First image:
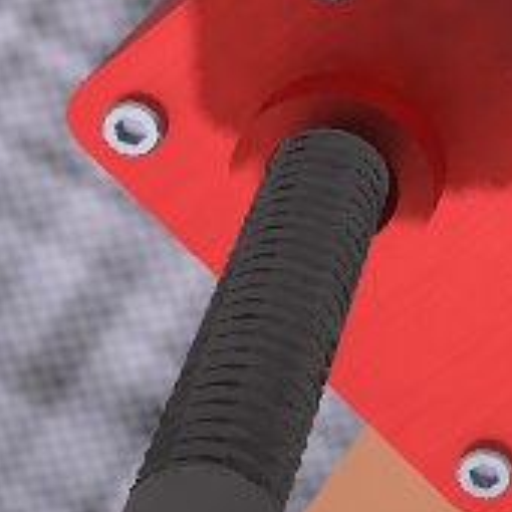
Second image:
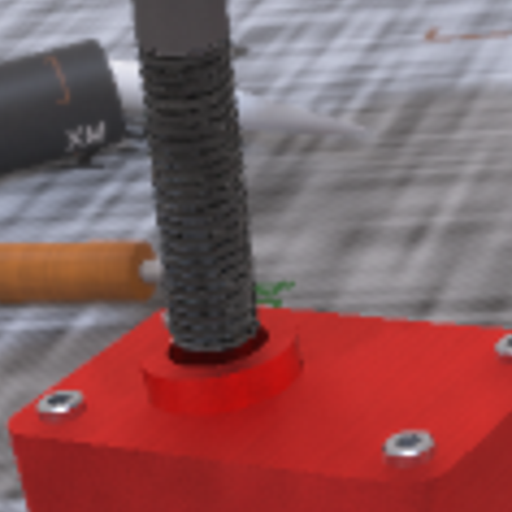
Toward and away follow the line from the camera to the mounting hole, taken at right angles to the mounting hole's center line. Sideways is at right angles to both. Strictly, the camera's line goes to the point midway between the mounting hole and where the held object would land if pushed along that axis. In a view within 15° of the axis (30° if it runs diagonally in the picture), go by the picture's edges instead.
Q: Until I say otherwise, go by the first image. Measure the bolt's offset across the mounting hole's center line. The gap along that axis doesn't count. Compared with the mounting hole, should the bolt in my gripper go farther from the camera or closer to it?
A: It should go farther from the camera.
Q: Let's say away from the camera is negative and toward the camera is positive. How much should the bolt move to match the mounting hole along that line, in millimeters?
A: -2 mm
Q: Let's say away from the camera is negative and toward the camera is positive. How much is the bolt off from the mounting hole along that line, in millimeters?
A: +2 mm
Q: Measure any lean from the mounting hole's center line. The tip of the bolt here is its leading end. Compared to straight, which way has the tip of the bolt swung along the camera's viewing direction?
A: Toward the camera
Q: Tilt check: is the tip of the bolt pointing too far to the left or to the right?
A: left
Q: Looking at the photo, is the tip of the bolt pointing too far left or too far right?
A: It's pointing too far left.
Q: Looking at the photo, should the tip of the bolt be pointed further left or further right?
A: It should be pointed further right.
